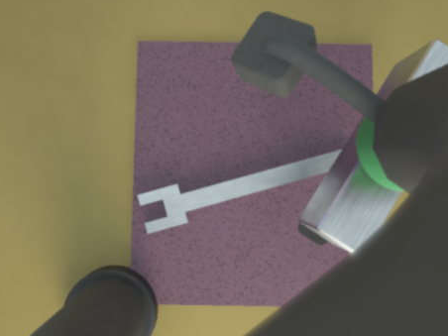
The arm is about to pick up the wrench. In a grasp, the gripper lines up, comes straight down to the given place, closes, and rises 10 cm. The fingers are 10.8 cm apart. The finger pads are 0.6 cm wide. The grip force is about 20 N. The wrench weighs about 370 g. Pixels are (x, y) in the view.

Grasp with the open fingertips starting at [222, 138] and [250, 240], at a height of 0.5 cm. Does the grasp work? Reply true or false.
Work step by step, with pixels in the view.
Way in: clear.
The fingers overlap it by 0.5 cm from their tips.
Width at the pads: 1.7 cm
Once gripped, the pads press on it head-on.
Weight: about 370 g
Center of mass: [236, 187], 0.1 cm horizontally from the middle of where it's gripped
The pads can hold that.
Answer: true
